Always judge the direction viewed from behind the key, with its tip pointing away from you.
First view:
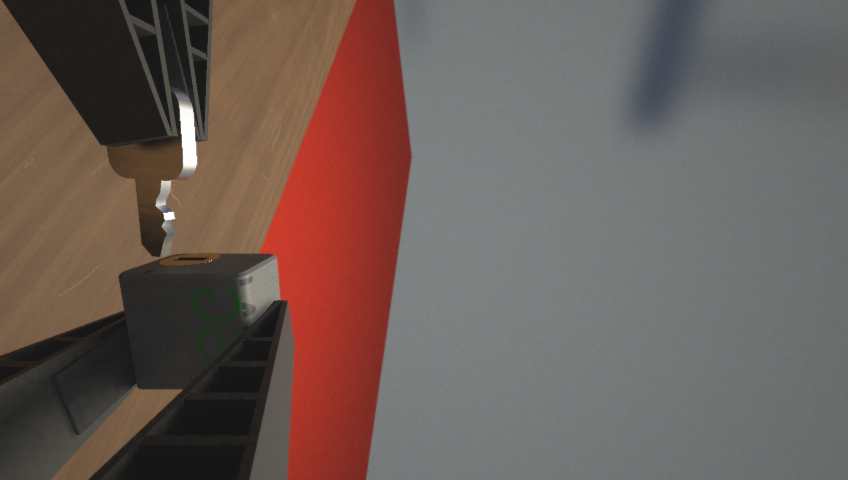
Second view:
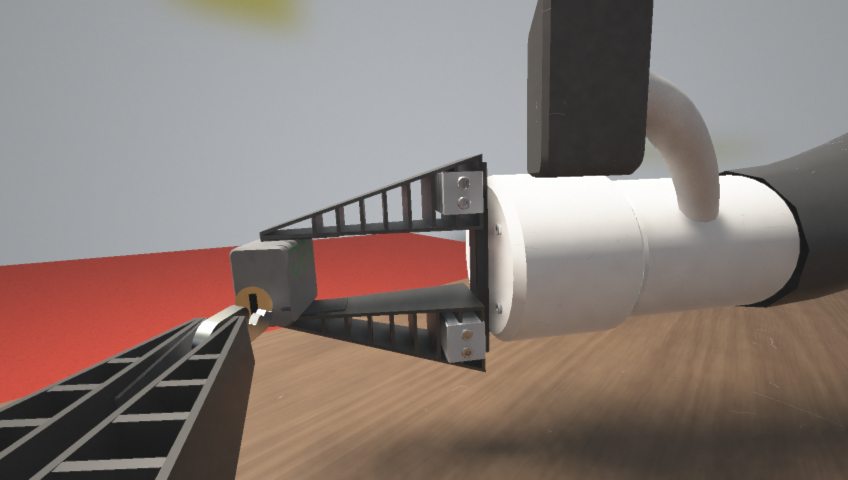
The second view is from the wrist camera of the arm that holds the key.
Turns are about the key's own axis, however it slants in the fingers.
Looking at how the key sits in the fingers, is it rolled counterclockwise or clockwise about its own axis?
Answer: Clockwise

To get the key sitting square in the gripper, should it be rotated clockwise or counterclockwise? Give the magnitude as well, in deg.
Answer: Counterclockwise, 11°
